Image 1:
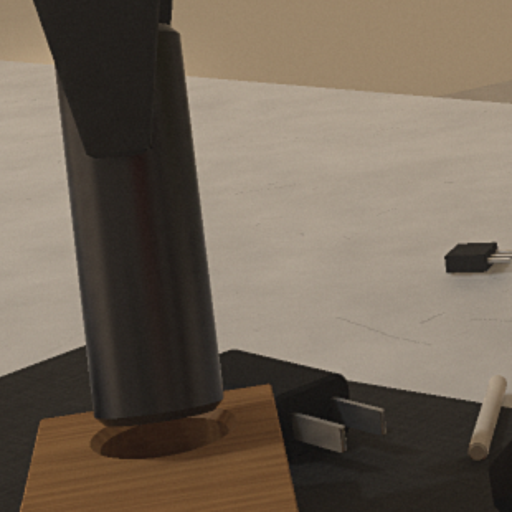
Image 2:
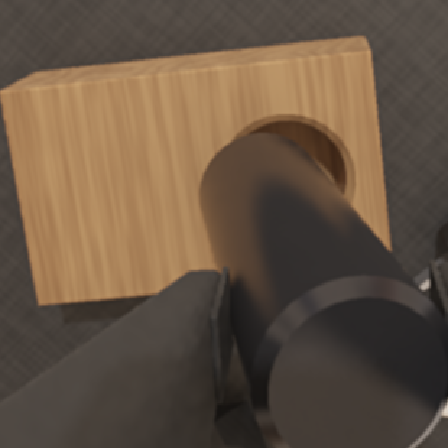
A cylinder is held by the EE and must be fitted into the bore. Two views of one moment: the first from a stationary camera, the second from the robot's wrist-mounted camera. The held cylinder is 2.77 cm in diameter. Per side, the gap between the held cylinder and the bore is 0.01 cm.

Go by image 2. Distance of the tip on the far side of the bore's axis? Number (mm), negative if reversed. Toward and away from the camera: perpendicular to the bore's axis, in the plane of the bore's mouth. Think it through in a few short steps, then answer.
Image 2: tip at (259, 190), bore at (287, 180)
Image 1: tip at (160, 416), bore at (163, 431)
Let g be the gap along the axis, d the offset away from image 2's camera, and s the offset to the right in image 2
s ≈ -5.8 mm
In image 2 it looks 2.8 mm out along the axis: 0.31 g + 0.95 d + 0.05 s = 2.8
In image 1 it looks 3.2 mm out along the axis: 0.95 g - 0.1 d + 0.3 s = 3.2
Solving: g = 5.4 mm, d = 1.5 mm
=> +1.5
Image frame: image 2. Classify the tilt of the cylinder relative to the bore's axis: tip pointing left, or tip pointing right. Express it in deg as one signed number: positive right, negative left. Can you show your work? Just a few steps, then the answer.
Tip at (259, 190)
50 mm back along its center line: (305, 279)
If it were straight, that would be at (240, 287)
The difference has a component of 64.0 px right
At about 6.01 px/mm, that's 64.0 / 6.01 = 10.6 mm
Its rear end leans asin(10.6 / 50) = 12° that way, so its tip points left
=> -12
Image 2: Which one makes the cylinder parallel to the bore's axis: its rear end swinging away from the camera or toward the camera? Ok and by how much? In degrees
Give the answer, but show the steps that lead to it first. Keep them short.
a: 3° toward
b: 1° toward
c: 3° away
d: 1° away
Tip at (259, 190)
50 mm back along its center line: (305, 279)
If it were straight, that would be at (240, 287)
The difference has a component of 14.0 px toward the camera
At about 5.63 px/mm, that's 14.0 / 5.63 = 2.5 mm
Its rear end leans asin(2.5 / 50) = 3° that way, so its tip points away from the camera
=> c
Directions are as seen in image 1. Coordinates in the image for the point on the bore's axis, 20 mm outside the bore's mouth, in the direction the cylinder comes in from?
(151, 342)
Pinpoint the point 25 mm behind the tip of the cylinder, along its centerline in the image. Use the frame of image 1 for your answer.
(146, 299)
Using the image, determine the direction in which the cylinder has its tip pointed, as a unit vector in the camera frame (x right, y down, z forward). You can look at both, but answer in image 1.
[0.13, 0.99, -0.11]
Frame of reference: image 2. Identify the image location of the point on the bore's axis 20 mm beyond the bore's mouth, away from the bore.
(283, 210)
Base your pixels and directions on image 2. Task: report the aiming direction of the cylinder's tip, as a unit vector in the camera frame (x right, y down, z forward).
[-0.19, -0.16, 0.97]
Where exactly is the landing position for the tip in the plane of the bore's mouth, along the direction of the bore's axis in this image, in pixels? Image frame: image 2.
(261, 183)
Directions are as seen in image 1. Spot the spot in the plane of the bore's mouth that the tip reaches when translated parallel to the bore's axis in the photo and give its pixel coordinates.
(163, 440)
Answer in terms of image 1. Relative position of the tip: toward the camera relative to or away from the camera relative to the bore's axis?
toward
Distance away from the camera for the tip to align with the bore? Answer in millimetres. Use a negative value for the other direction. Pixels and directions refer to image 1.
+6.0
